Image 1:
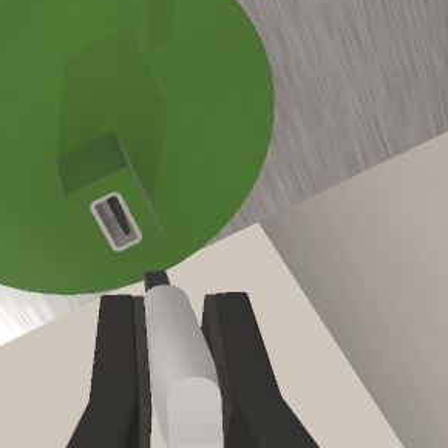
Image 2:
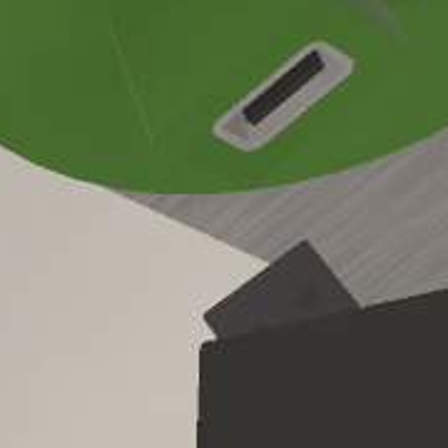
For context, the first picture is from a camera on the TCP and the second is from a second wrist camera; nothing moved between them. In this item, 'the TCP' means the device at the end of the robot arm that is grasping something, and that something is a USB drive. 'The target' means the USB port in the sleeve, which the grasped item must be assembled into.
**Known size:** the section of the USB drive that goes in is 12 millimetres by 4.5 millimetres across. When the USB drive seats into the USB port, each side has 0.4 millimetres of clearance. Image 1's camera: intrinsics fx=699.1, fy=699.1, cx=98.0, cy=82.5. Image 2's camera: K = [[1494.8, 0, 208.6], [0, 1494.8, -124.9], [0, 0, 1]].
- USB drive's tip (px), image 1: (156, 297)
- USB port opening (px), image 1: (116, 222)
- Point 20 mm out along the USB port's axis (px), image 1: (134, 279)
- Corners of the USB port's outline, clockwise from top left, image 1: (93, 205), (115, 195), (138, 238), (117, 248)
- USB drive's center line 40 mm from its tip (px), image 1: (194, 420)
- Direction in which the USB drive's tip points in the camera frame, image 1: [-0.06, -0.16, 0.98]
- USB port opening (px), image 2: (283, 97)
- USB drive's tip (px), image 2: (260, 287)
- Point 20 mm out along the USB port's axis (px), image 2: (359, 260)
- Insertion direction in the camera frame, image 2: [-0.30, -0.62, 0.72]
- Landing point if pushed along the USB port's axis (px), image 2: (212, 167)
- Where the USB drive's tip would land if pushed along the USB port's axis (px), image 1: (141, 255)
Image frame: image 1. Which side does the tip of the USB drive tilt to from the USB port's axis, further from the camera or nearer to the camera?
Further
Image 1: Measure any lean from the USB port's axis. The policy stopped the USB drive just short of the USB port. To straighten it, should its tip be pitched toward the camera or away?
Its tip should be pitched toward the camera.
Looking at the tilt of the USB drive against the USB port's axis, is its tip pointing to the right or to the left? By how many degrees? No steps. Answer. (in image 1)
Right, 1.0 deg
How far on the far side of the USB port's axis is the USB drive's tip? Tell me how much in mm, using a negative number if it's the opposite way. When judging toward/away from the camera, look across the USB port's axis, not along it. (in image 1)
10.6
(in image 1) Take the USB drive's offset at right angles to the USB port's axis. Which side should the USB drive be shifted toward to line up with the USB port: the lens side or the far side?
the lens side
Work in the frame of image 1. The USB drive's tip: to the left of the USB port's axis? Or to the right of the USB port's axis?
Right
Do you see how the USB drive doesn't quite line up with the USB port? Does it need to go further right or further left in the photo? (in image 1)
It needs to go further left.
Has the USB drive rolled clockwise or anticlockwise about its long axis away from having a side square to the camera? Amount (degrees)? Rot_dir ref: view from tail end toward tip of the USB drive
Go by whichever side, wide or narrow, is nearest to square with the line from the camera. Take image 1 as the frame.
Clockwise, 13.0 deg
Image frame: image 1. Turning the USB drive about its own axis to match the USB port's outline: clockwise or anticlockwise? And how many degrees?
Anticlockwise, 22.3 deg
